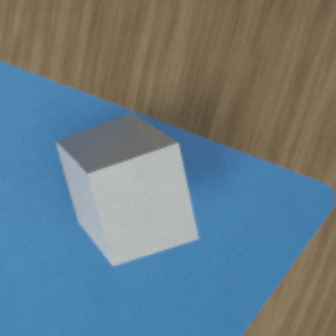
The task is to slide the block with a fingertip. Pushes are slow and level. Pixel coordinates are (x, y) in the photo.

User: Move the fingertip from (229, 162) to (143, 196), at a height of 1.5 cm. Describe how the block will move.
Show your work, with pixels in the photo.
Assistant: In the photo, it goes mostly left.
The center of mass is at (123, 186). Projected to the push's height, it's at (118, 182).
The push's line passes below the center of mass.
Pushing left, below the center of mass, turns it clockwise.
Answer: It slides, and turns clockwise by about 30° (seen from above).
